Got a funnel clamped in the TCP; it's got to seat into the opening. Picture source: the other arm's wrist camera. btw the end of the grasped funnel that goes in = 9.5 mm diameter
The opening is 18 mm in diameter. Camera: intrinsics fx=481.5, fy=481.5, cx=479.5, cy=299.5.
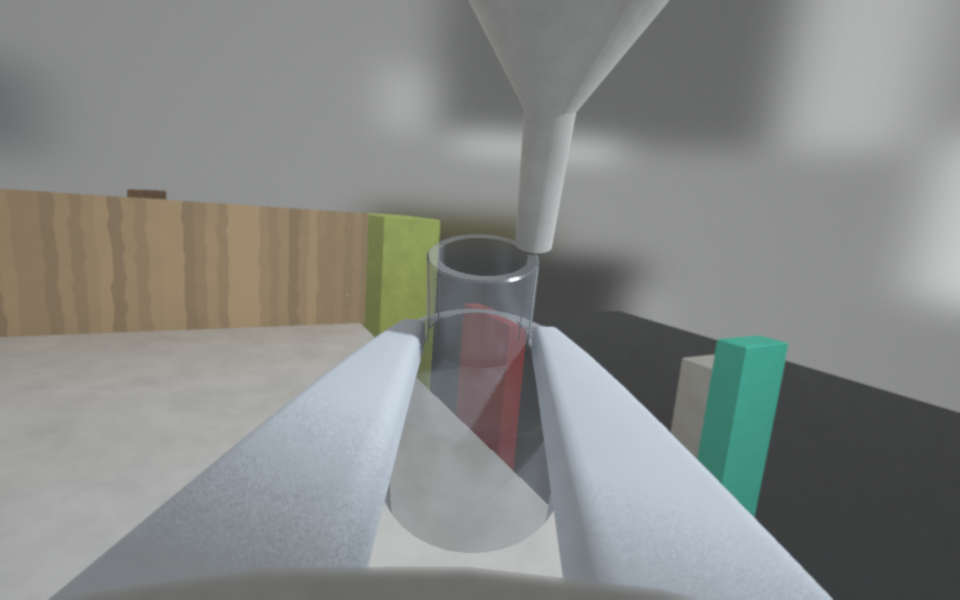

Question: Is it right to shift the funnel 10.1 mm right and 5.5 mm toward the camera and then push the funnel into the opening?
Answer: Not yet. That move goes the wrong way. Shift the funnel 10.1 mm left and 5.5 mm toward the camera. Then push it straight in.
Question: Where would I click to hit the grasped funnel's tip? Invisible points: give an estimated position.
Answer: (533, 245)
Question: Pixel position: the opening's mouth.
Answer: (483, 255)
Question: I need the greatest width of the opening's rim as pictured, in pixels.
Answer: 90 px
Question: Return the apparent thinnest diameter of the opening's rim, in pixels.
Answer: 38 px
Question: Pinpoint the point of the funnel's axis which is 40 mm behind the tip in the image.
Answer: (560, 25)
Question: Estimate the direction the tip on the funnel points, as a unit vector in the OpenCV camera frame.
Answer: [-0.06, 0.88, 0.48]
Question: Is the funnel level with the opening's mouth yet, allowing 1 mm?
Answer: yes
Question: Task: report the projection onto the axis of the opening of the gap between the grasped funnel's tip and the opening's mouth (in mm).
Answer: 0.6 mm
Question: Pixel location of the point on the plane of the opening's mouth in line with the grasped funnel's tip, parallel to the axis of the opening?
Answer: (533, 248)
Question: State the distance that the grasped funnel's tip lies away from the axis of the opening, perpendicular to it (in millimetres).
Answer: 11.5 mm
